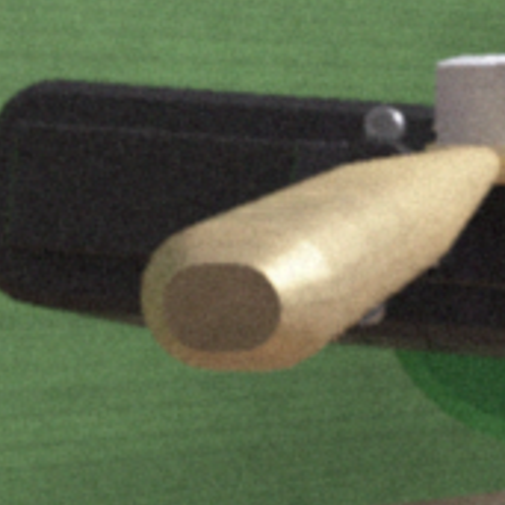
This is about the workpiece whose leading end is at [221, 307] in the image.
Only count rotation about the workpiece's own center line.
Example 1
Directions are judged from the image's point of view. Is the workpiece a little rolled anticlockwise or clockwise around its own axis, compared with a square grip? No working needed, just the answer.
anticlockwise
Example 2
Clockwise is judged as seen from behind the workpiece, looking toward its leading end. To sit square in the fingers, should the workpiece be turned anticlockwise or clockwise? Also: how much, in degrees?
4.6 deg anticlockwise
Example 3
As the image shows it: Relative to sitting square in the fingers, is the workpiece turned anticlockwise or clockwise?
anticlockwise
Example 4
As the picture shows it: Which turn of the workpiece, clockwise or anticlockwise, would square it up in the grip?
clockwise
